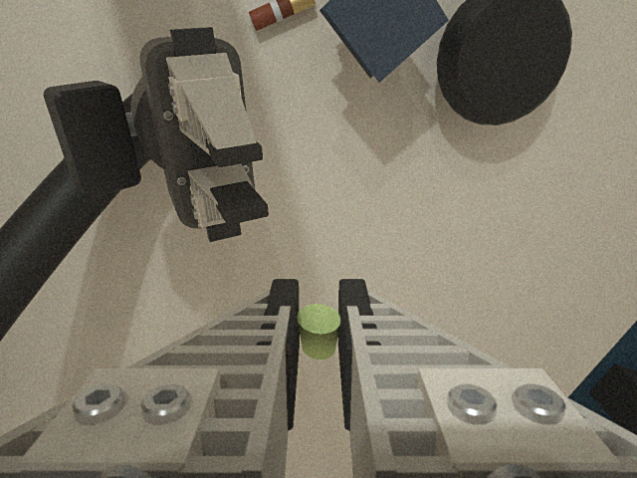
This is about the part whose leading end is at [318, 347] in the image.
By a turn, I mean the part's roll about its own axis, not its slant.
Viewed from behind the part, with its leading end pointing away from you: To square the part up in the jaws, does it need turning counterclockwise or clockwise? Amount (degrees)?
8.5 degrees counterclockwise
